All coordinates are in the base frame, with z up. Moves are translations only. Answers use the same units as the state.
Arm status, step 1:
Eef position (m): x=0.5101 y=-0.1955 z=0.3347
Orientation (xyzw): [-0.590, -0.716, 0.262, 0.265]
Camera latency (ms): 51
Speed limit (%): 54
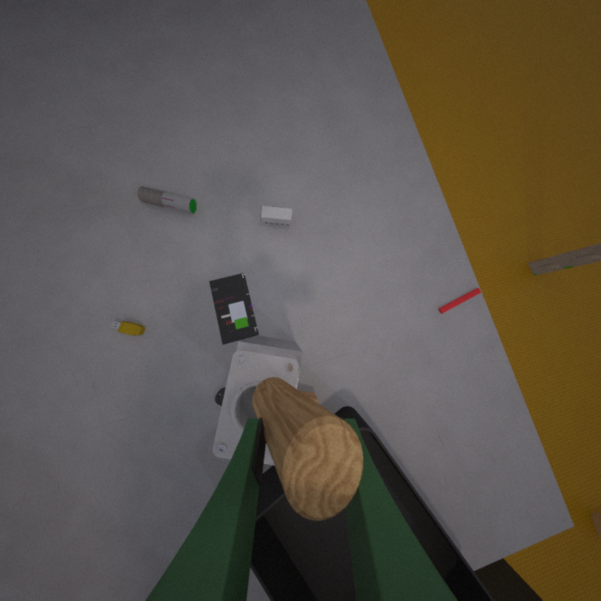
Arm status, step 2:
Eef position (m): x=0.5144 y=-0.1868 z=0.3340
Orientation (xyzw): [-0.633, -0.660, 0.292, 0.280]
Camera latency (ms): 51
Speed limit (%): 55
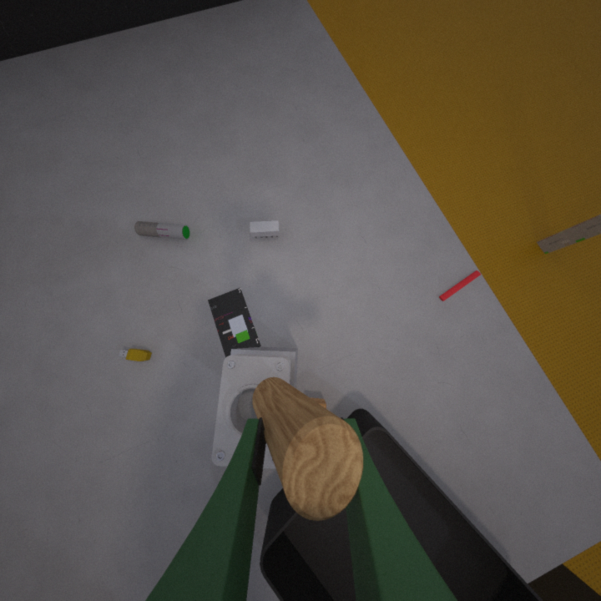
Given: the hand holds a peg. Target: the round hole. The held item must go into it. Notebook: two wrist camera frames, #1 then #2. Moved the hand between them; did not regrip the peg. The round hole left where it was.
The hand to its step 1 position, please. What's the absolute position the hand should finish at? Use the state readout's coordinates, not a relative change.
x=0.5101 y=-0.1955 z=0.3347
